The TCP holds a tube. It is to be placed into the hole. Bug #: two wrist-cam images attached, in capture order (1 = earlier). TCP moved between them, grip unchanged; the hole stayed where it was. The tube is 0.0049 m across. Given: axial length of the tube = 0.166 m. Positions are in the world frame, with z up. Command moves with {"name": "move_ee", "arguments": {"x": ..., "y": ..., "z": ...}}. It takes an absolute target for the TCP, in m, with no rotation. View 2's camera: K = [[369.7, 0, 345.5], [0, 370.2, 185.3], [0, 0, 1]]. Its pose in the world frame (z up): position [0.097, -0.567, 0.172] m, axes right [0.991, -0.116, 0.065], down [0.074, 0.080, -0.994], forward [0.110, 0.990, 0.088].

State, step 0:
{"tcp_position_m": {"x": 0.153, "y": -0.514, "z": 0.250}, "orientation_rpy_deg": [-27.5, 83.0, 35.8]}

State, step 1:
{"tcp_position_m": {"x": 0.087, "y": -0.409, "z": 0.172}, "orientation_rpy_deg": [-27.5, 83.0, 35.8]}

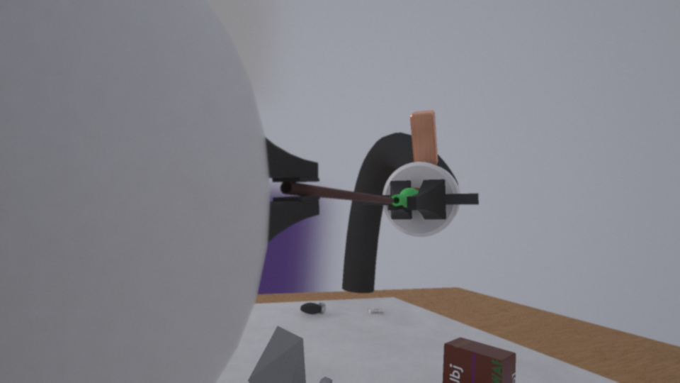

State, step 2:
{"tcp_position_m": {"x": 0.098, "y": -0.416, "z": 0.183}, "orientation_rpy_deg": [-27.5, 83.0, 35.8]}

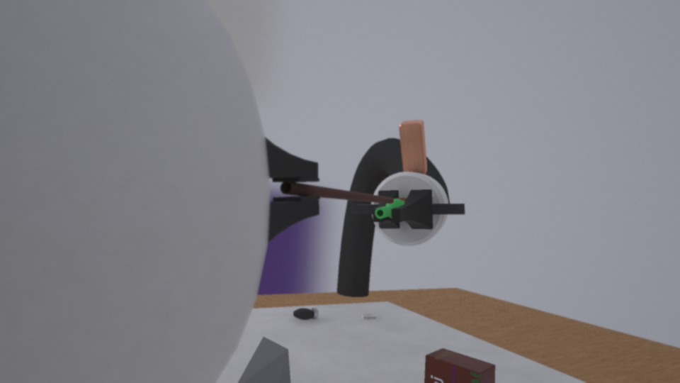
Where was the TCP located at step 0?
{"x": 0.153, "y": -0.514, "z": 0.250}
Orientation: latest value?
[-27.5, 83.0, 35.8]
